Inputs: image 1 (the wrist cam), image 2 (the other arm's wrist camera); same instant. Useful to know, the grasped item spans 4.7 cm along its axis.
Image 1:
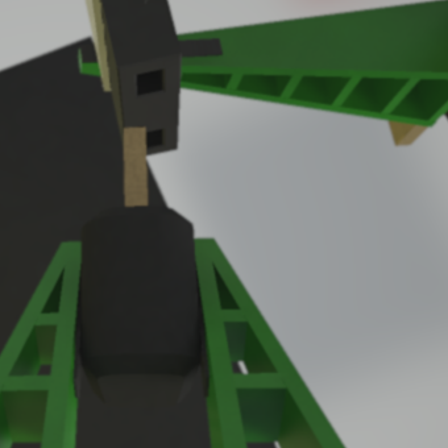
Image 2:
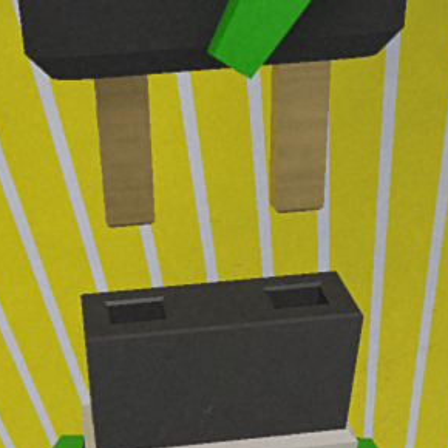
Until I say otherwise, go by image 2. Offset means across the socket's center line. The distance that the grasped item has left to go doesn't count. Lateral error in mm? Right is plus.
-0.9 mm

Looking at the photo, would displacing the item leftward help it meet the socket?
No

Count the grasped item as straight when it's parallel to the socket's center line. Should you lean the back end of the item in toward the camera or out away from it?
toward

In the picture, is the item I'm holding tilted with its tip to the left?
No

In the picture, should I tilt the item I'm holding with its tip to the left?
Yes

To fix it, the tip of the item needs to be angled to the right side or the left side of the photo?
It needs to be angled to the left side.

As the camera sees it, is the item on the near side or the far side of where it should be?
the far side
